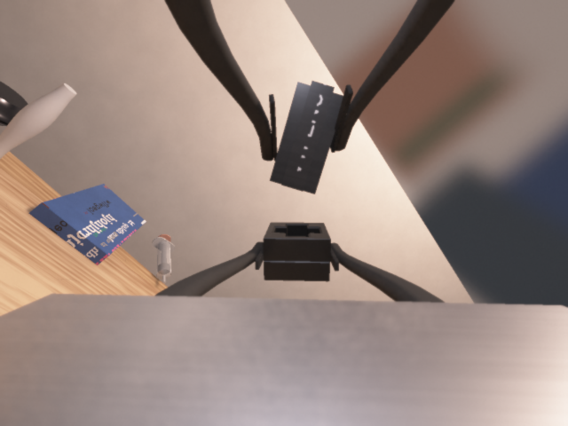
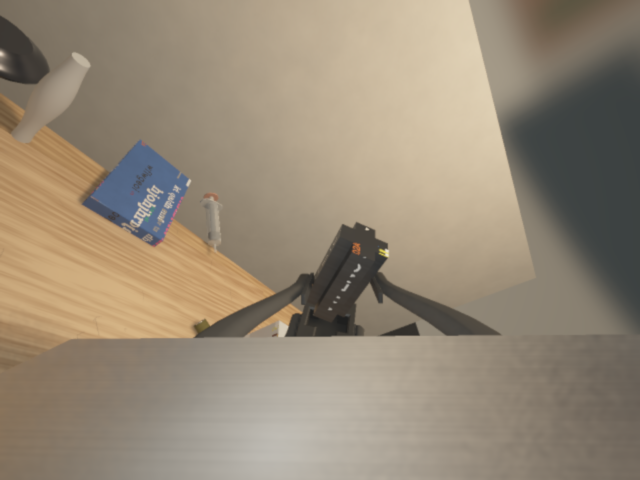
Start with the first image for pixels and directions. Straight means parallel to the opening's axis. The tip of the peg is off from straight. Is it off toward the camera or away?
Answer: toward
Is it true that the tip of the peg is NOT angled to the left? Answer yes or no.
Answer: no
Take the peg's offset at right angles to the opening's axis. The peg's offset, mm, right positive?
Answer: -3 mm
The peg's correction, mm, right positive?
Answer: 3 mm
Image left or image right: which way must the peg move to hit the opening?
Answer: Image right
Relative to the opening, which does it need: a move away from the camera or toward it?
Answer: away
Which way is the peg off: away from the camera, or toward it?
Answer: toward
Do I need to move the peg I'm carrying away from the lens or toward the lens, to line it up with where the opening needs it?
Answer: I need to move it away from the lens.
